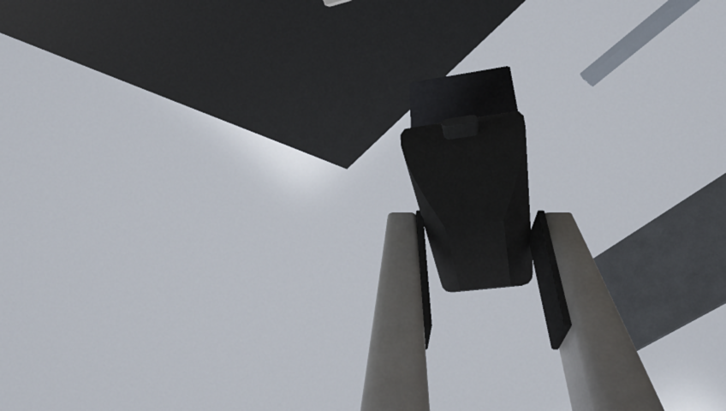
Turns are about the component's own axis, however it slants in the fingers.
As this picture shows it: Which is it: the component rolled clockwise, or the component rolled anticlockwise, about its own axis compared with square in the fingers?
anticlockwise
